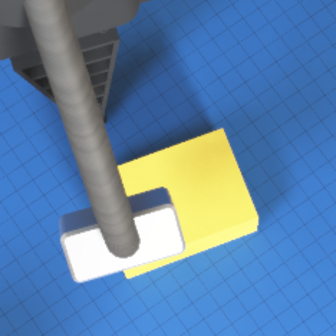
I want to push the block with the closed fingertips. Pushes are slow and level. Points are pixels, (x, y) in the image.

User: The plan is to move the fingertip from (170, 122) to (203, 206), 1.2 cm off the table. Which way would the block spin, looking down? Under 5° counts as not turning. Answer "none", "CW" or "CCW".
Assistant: CW
